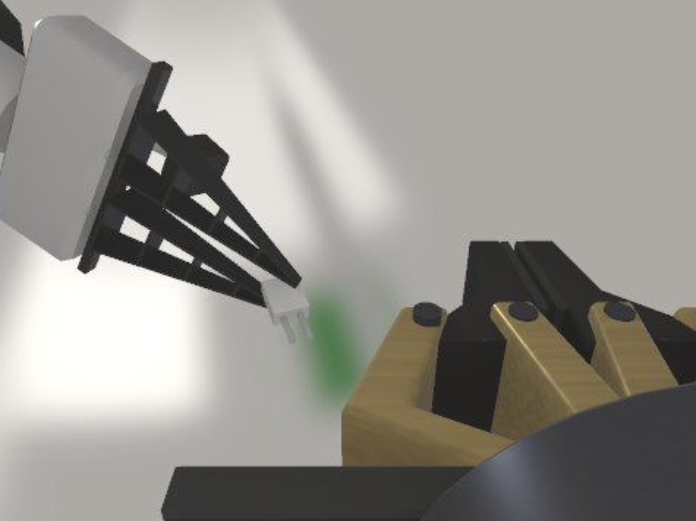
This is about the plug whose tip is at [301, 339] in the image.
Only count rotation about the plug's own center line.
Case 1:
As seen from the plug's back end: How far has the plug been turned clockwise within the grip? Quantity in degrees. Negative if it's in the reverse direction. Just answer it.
26
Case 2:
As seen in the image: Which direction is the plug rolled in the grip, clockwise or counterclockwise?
Counterclockwise
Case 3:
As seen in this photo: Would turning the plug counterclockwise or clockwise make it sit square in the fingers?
Clockwise
